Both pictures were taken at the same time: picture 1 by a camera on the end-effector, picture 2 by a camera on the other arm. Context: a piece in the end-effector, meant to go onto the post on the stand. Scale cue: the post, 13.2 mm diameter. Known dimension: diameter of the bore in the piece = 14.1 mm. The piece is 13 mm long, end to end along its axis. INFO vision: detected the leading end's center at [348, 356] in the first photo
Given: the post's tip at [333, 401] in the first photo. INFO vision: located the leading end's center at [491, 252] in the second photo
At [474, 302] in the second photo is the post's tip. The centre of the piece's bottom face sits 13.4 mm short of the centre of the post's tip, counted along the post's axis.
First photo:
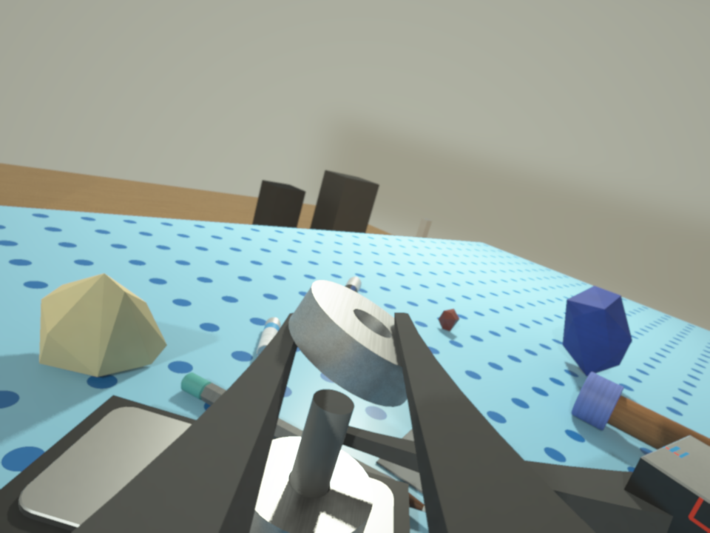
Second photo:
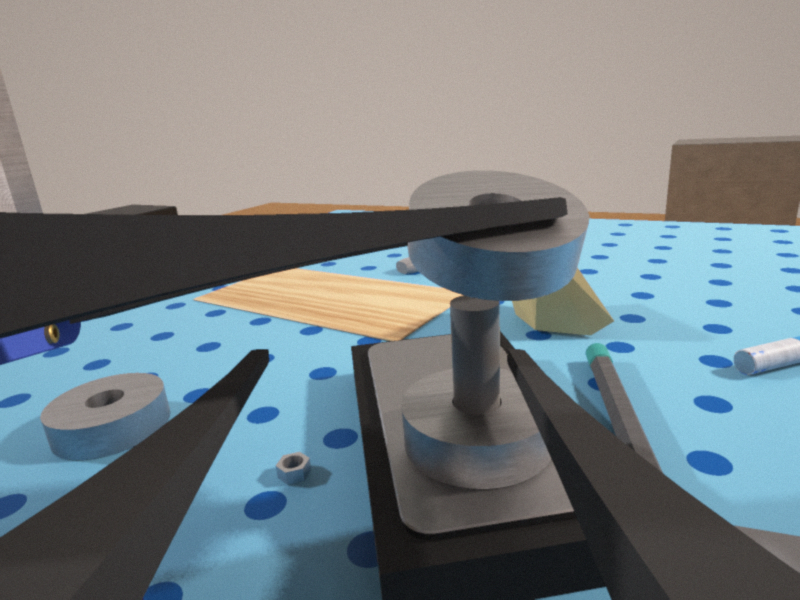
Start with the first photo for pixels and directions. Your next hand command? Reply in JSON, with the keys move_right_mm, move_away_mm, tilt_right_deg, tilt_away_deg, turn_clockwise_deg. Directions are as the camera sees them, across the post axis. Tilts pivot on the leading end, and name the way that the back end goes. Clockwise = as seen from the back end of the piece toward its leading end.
{"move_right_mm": -0.4, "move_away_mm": -4.6, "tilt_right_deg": -18, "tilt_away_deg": -3, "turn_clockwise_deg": 0}
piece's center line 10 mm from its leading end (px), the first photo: [366, 331]
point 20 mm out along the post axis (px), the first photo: [351, 342]
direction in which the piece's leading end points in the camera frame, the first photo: [-0.55, 0.81, 0.20]
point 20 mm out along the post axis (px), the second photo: [472, 228]
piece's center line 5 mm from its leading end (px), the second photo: [493, 235]
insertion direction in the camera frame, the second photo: [0.07, 0.94, 0.33]
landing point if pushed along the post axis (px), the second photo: [491, 300]
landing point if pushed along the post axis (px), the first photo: [337, 394]
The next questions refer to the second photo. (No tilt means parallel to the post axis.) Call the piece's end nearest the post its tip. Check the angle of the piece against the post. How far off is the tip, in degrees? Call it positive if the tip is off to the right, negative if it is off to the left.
-7°
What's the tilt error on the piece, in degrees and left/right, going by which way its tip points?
7° left
